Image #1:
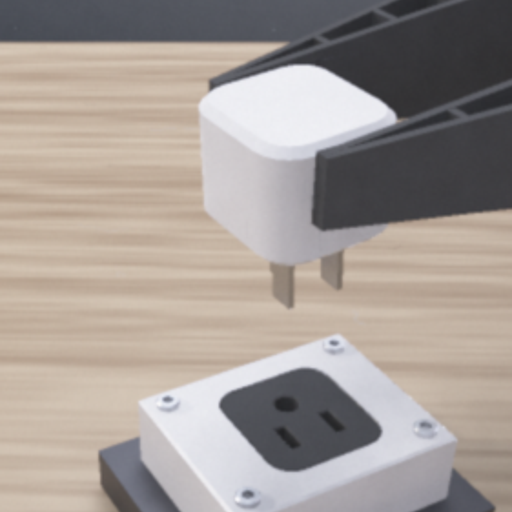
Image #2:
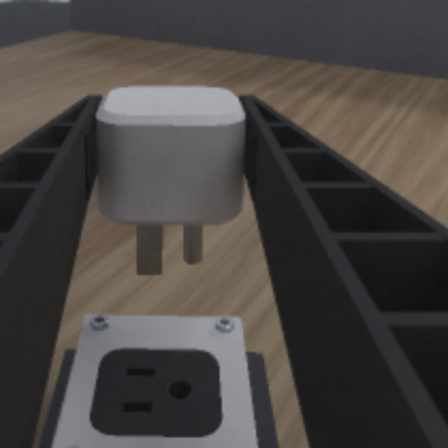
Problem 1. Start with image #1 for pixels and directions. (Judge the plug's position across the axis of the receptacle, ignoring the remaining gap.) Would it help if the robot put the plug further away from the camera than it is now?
No
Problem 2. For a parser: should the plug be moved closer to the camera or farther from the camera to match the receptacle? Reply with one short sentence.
It should be moved closer to the camera.
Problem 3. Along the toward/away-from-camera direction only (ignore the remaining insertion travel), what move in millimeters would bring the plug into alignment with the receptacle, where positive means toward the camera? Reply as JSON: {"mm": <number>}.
{"mm": 1.9}
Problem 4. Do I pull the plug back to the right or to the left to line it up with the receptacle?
right
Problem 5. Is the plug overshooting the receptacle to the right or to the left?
left
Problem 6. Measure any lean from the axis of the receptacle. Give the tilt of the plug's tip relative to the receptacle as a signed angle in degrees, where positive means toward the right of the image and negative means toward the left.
+3°
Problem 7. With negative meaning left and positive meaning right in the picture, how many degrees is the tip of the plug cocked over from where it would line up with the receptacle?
3°
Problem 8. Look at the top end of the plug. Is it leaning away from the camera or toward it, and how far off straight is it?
Toward the camera, 2 degrees
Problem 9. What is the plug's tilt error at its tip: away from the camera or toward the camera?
The tip is off by 2° away from the camera.
